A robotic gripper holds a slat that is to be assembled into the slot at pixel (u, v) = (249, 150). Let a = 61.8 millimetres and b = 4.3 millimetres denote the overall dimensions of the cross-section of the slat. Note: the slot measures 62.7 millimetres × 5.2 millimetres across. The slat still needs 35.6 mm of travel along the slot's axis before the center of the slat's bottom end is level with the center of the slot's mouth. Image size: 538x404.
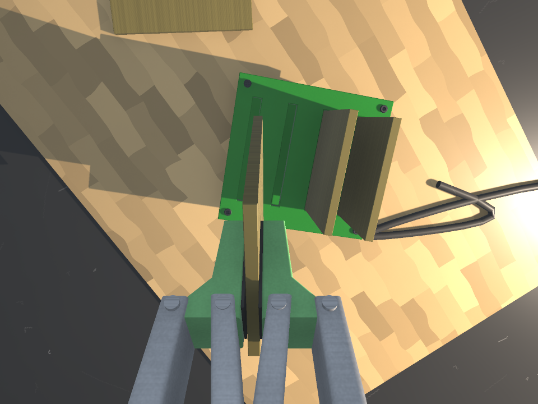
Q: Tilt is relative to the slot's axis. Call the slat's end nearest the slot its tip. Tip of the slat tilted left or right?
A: Right
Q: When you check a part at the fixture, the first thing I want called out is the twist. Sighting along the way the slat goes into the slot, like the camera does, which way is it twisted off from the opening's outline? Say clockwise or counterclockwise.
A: counterclockwise
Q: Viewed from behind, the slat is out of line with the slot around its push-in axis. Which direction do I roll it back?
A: Clockwise
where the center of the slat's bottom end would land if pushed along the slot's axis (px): [255, 166]
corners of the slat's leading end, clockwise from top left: [253, 115], [262, 115], [263, 225], [255, 225]
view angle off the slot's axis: 5°
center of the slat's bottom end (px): [259, 174]
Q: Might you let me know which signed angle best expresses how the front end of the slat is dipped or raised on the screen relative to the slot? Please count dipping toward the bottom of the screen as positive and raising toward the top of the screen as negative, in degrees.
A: -16°
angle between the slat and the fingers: 17°
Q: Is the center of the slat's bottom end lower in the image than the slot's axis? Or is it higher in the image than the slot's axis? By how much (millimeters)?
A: 9.2 mm lower
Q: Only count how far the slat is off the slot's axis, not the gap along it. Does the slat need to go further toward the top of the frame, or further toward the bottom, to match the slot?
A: Further toward the top
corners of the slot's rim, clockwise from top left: [253, 96], [262, 98], [245, 201], [236, 200]
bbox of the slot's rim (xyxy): [236, 96, 262, 201]
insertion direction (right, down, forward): [-0.08, -0.22, 0.97]
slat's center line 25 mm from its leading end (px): [257, 196]
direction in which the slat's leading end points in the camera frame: [0.00, -0.48, 0.88]
